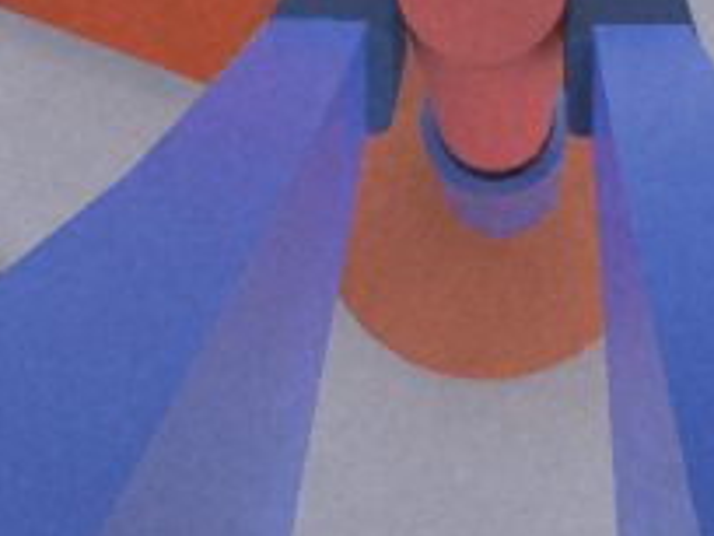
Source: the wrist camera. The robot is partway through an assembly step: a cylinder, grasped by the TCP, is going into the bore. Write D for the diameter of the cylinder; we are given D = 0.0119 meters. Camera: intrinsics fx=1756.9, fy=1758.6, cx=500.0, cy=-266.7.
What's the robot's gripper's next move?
It's lined up and straight, so guide it straight in.
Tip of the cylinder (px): (494, 111)
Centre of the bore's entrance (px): (494, 120)
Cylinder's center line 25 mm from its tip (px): (490, 70)
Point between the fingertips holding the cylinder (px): (485, 15)
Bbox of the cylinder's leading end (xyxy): [436, 53, 551, 170]
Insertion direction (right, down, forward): [0.01, 0.35, 0.94]
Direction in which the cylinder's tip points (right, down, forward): [0.01, 0.35, 0.94]
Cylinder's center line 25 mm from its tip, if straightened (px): (490, 70)
